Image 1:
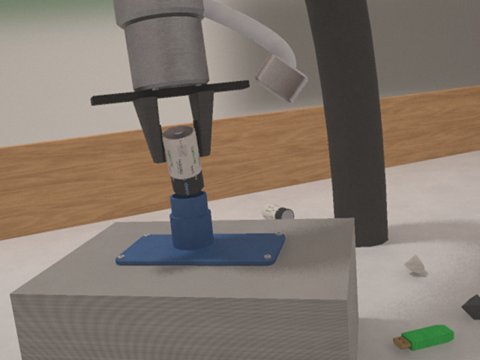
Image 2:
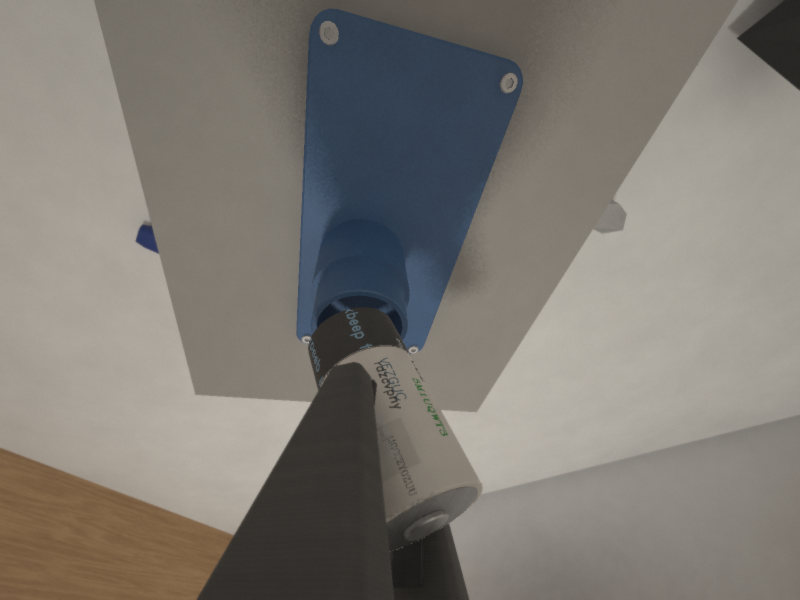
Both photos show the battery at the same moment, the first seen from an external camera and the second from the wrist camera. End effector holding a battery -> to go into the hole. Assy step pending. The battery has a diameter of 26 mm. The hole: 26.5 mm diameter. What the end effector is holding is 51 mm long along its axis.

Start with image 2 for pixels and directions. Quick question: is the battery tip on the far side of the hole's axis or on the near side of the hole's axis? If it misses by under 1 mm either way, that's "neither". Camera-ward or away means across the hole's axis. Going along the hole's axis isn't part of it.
neither
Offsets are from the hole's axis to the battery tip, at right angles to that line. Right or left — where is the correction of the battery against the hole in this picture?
Right
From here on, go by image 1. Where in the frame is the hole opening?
[188, 194]
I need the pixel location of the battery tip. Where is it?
[188, 187]
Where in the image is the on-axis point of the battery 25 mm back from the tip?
[183, 160]
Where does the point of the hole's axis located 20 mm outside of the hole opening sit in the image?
[185, 170]
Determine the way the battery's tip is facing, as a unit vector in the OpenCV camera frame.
[0.12, 0.86, 0.50]
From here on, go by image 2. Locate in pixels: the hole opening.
[360, 328]
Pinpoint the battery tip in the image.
[352, 340]
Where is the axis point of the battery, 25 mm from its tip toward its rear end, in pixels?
[380, 411]
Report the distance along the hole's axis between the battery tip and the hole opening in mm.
5.7 mm
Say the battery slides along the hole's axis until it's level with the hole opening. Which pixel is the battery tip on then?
[353, 327]
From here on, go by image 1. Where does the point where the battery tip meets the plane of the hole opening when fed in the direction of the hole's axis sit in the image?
[189, 193]
